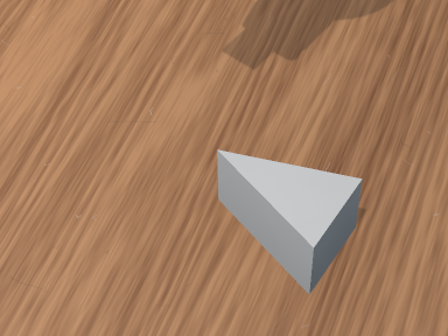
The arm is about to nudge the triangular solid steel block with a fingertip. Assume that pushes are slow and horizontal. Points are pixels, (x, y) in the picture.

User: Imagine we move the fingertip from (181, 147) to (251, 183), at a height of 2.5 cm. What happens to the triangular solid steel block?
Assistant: It slides along with almost no turn.
